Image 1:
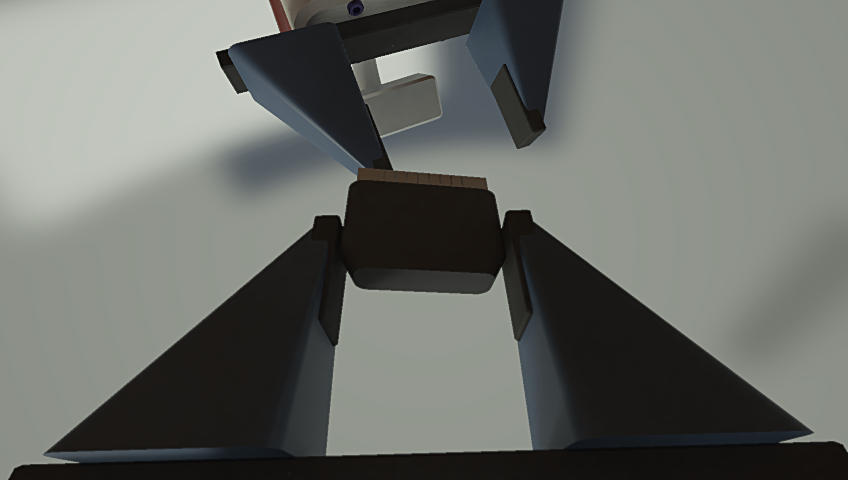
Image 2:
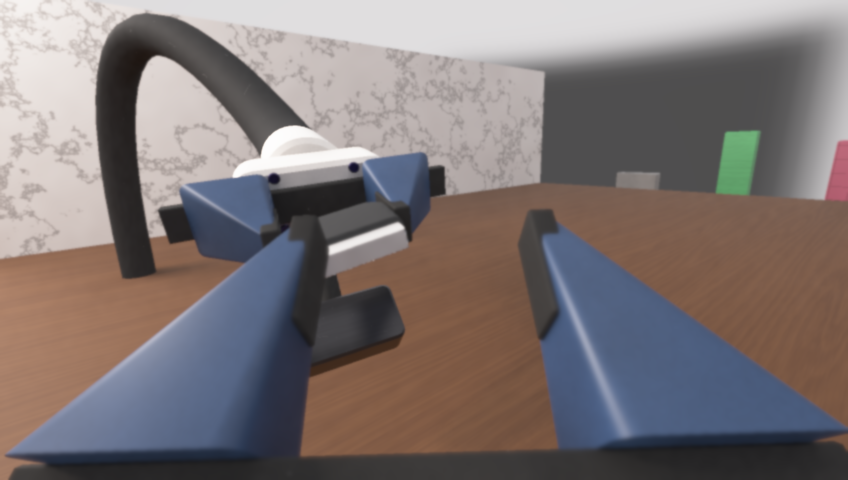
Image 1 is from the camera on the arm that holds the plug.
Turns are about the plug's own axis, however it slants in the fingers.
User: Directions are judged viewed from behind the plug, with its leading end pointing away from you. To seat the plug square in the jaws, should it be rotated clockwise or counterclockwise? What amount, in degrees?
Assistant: 8 degrees counterclockwise
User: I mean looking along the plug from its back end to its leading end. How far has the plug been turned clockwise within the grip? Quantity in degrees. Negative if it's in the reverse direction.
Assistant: +8
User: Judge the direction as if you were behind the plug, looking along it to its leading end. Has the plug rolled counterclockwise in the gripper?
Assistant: no
